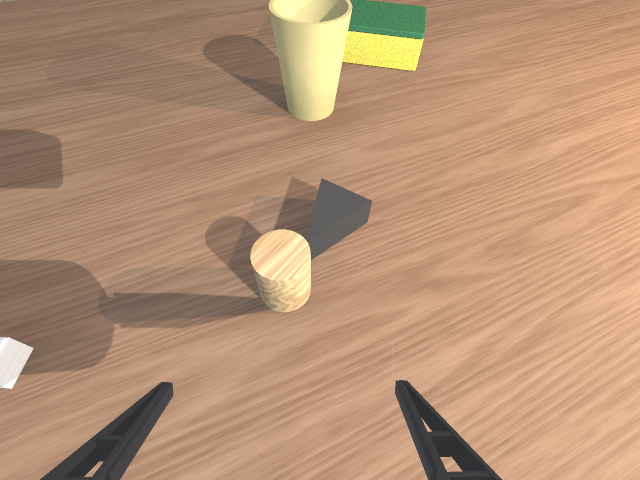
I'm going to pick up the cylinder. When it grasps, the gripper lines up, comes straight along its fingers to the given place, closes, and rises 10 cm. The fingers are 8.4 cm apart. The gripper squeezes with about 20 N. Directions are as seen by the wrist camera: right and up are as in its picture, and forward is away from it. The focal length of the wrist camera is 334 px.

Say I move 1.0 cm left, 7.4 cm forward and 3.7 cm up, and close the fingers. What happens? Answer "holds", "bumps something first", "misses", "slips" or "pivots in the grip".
holds

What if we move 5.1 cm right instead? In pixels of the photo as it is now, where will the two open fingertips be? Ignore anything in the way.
(307, 388) and (527, 386)
